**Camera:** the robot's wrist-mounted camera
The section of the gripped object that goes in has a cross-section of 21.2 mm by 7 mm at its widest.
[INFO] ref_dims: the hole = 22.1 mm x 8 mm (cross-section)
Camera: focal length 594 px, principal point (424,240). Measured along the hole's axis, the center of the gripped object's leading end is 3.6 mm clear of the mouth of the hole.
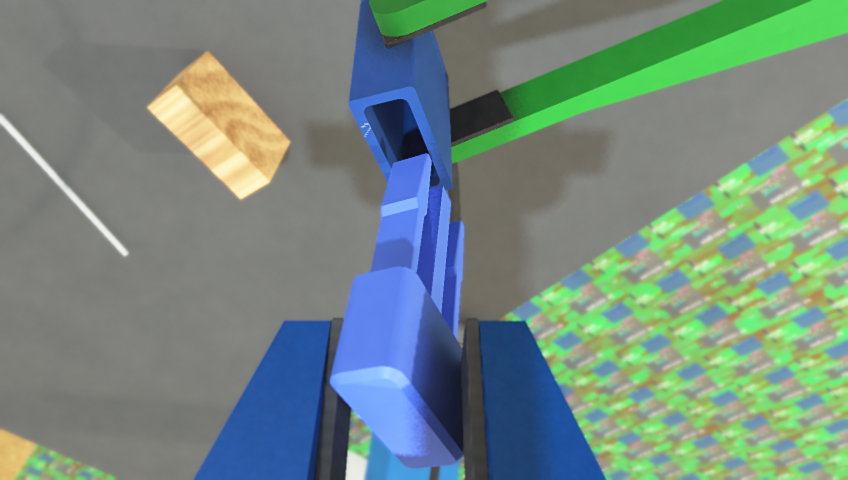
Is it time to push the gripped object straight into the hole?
No. Tilt the gripped object's rear end 5° right and 8° away from the camera, pivoting on its tip. Twist it 6° clockwise, as seen from its rear end. Move the gripped object 4.8 mm left and 8.9 mm toward the camera. Then push it straight in.
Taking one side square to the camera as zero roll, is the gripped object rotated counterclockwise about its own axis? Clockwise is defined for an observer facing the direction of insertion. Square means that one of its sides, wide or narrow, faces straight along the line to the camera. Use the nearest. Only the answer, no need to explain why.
yes
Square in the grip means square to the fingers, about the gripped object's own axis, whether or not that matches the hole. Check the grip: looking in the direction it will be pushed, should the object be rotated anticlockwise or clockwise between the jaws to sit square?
It should be rotated clockwise between the jaws.
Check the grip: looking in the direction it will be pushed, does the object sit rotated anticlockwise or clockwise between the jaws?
It sits rotated anticlockwise between the jaws.
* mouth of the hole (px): (404,148)
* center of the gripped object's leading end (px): (429,196)
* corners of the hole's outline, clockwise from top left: (361,107), (406,96), (441,184), (402,192)
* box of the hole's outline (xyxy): [361, 96, 441, 192]
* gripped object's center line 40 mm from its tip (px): (406,379)
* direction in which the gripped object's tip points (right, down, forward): [0.09, -0.70, 0.71]
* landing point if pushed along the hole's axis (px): (429,183)
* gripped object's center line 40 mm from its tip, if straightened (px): (431,398)
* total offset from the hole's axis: 10.1 mm
